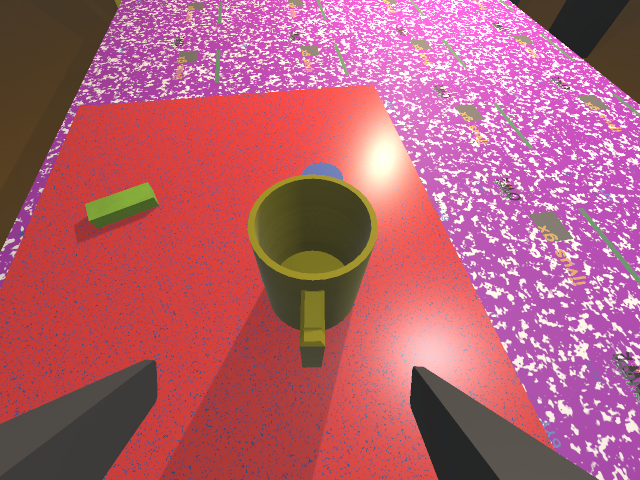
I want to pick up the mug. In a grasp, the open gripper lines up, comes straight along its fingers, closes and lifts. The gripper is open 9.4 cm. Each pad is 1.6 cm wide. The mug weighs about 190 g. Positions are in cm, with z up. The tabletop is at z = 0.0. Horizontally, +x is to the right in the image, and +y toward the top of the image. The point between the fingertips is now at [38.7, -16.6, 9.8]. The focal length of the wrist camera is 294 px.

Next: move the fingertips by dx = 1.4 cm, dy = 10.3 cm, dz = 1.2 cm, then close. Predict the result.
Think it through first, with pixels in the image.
Open fingertips: [233, 161] and [411, 166]
Their height above the table: 10.9 cm
Way in: clear.
Between the pads: nothing. They close 2.0 cm short of it.
Answer: The fingers miss it, and close on air.

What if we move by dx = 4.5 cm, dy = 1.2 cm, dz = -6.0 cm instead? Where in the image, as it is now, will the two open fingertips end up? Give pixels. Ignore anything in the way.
[290, 370] and [456, 374]

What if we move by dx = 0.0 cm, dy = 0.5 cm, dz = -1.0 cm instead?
[172, 369] and [401, 374]

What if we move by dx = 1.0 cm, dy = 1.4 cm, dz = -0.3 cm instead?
[195, 341] and [427, 347]

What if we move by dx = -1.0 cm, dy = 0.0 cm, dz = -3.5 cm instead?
[167, 389] and [368, 394]
